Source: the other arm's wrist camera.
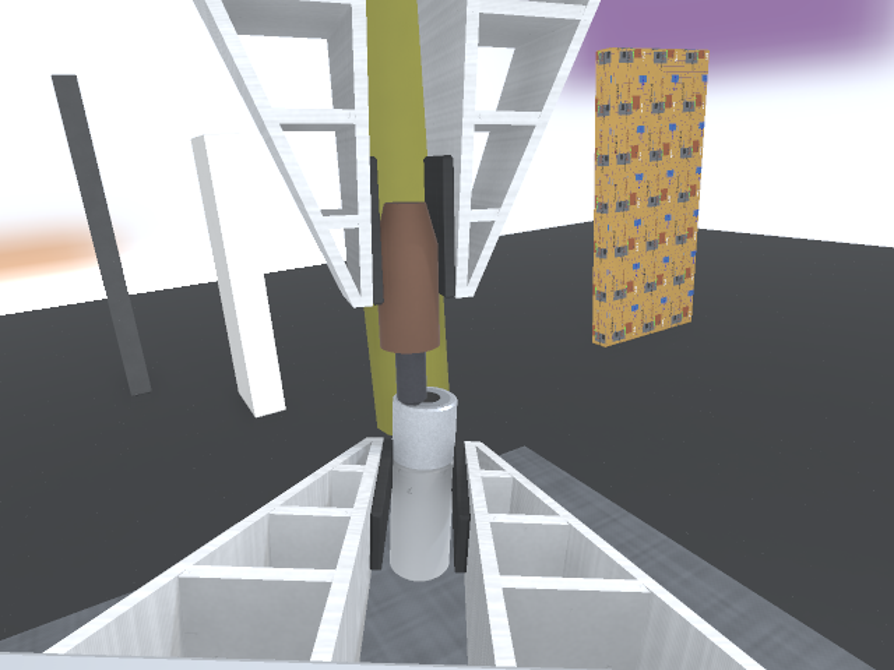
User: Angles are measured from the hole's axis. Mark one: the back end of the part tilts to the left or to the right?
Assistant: left
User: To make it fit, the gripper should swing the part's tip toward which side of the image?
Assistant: Left
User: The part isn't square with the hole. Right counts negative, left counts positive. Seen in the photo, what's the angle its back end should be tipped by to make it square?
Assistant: -3°
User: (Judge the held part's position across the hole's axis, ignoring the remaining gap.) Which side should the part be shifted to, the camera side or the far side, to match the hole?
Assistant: The far side, 3.5 mm.
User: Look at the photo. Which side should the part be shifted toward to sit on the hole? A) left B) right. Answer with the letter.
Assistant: B
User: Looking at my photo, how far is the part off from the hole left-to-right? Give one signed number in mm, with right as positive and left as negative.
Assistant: -2.4 mm
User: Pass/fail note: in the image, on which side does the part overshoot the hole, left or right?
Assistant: Left
